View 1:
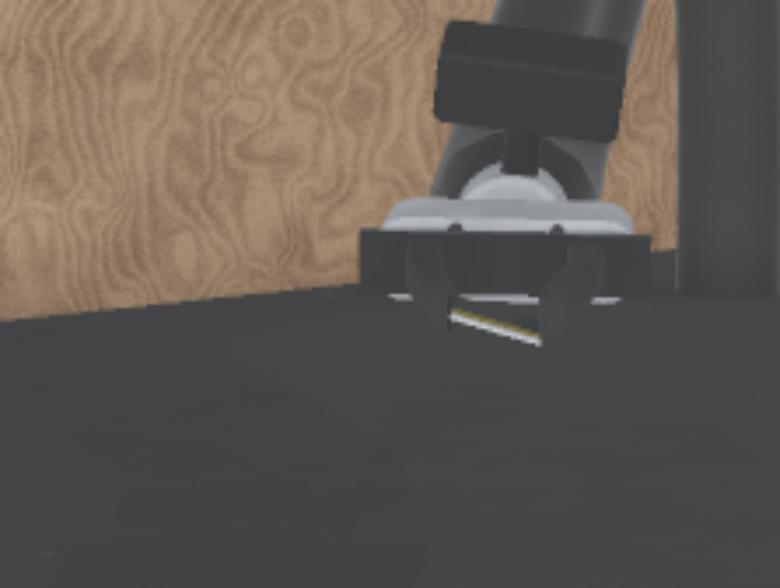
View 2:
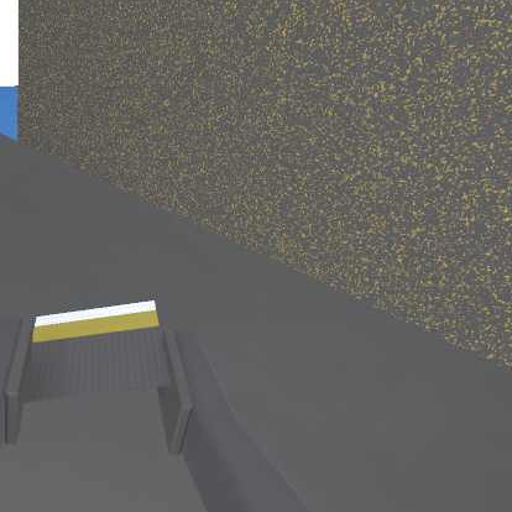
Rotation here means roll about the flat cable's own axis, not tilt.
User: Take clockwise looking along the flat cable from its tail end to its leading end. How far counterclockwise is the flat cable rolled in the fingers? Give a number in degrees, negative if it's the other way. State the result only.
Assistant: 15
